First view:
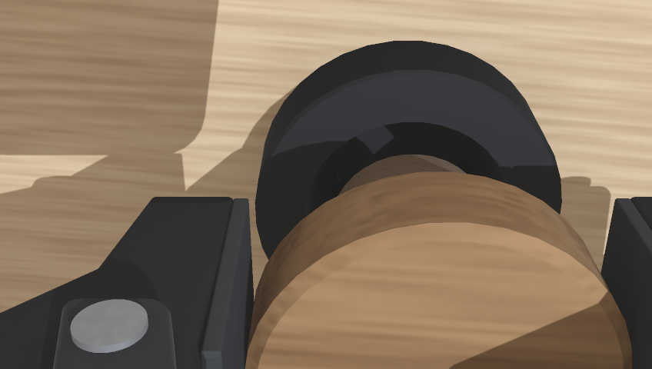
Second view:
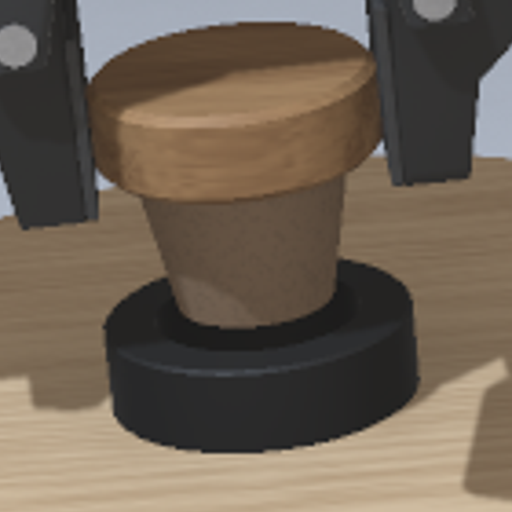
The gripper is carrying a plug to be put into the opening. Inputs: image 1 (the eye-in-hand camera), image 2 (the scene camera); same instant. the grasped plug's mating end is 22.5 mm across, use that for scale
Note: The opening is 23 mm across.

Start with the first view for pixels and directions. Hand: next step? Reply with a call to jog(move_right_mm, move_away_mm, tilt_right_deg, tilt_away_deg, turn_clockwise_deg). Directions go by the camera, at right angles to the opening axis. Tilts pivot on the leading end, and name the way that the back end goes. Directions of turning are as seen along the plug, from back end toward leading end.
jog(0.1, -0.1, -1, 0, 0)
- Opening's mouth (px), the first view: [407, 215]
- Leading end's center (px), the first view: [408, 224]
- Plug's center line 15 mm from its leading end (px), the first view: [422, 307]
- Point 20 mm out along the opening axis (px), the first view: [425, 329]
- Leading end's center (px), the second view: [256, 296]
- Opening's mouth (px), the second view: [257, 311]
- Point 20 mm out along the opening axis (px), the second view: [239, 141]
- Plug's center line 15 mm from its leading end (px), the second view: [241, 169]
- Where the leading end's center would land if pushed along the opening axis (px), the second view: [257, 310]
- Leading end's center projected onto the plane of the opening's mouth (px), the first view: [407, 216]
